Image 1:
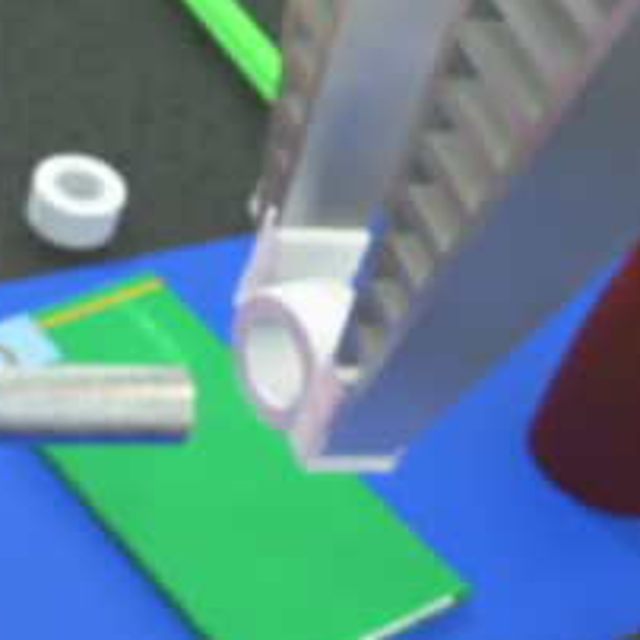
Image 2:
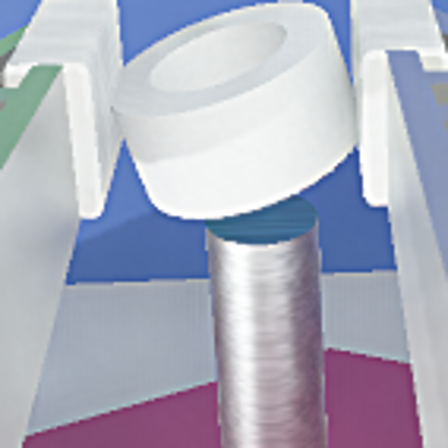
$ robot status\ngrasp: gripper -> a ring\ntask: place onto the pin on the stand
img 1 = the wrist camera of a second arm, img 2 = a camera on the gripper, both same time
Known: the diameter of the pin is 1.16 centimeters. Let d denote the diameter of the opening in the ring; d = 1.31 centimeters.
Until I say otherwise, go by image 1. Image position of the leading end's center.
[273, 363]

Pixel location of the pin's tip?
[179, 405]

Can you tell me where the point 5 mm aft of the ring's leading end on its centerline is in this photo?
[301, 356]

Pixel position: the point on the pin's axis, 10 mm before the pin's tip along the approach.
[243, 405]

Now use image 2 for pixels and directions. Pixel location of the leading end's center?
[256, 154]

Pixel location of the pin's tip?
[261, 217]

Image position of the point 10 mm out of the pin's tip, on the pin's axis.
[256, 129]

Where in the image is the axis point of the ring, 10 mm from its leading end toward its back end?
[219, 61]

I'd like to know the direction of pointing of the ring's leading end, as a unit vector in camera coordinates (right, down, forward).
[0.31, 0.88, 0.35]

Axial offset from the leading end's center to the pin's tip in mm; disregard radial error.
11.6 mm

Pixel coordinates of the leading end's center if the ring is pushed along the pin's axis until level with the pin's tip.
[262, 262]

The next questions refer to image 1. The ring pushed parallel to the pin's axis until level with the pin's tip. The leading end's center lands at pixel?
[196, 362]

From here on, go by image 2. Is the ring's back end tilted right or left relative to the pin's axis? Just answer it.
Left

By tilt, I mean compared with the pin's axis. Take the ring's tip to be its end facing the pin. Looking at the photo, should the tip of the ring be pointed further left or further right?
It should be pointed further left.

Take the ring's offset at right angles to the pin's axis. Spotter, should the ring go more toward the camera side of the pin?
No

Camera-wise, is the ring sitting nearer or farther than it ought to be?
nearer

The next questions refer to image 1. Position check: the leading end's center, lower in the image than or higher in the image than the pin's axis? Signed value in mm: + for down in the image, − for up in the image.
-6.2
